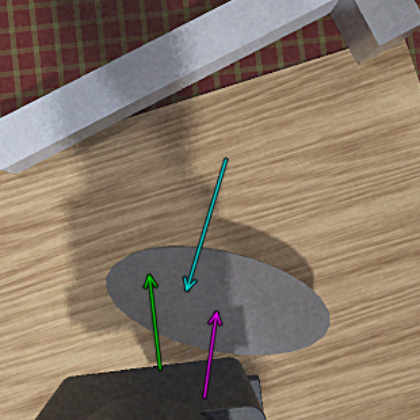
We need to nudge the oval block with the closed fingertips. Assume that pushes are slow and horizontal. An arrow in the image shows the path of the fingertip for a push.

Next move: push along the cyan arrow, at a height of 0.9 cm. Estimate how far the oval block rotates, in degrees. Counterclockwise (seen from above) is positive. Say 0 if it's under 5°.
27
